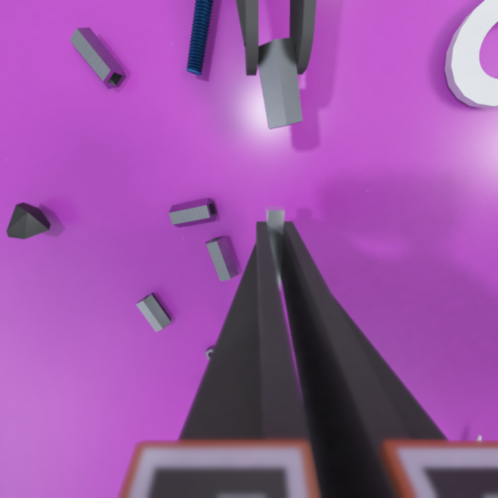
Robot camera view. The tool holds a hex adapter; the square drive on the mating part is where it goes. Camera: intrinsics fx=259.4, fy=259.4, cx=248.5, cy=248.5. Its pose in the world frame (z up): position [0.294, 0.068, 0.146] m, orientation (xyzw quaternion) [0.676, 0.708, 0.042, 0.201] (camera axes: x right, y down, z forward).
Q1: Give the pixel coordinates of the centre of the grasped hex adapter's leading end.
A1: (284, 125)
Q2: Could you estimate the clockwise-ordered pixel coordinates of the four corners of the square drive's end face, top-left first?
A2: (266, 206), (282, 206), (285, 210), (267, 210)
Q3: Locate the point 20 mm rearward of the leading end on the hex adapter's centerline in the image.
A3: (275, 61)
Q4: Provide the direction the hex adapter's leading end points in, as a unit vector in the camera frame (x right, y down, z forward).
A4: [0.21, 0.87, 0.44]
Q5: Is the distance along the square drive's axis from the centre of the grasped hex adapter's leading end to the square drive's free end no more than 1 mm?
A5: no
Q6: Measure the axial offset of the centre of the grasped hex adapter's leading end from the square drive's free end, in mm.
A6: 27.9 mm
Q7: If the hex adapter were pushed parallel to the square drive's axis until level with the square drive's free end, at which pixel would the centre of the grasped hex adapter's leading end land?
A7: (281, 200)
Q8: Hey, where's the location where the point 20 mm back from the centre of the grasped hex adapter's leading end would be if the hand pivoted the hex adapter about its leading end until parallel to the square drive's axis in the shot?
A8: (288, 60)
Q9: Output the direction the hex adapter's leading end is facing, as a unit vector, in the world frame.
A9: [0.97, 0.18, -0.16]
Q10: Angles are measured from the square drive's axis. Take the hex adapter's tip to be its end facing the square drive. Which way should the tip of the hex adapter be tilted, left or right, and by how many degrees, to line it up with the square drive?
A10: Left, 12 degrees
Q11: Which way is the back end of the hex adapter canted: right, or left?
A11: It's canted left.
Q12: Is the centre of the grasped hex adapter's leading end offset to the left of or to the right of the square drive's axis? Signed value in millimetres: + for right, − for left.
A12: +2.2
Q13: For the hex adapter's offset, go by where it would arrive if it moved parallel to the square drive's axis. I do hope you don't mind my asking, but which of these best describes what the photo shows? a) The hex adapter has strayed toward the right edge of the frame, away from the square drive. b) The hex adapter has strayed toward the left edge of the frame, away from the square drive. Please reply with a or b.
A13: a
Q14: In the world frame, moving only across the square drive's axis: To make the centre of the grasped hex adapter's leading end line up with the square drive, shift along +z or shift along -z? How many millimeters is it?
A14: +z, 14.3 mm
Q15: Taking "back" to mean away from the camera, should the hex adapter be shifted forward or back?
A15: forward
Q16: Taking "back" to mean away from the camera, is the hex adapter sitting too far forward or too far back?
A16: too far back
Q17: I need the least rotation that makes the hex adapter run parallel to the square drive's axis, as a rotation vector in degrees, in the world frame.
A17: [-1, -6, -11]
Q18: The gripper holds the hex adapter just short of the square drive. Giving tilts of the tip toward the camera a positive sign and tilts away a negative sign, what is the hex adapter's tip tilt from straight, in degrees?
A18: -5°
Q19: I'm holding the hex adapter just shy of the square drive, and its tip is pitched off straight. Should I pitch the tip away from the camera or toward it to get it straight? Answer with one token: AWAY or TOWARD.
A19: TOWARD
